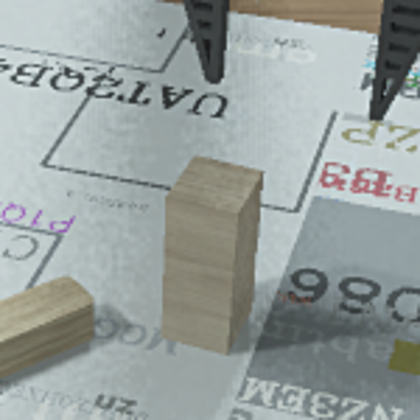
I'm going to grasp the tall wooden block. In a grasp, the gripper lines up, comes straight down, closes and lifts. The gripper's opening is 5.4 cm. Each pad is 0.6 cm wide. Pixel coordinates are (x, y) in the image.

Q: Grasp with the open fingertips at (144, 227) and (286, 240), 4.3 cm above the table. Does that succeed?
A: Yes.
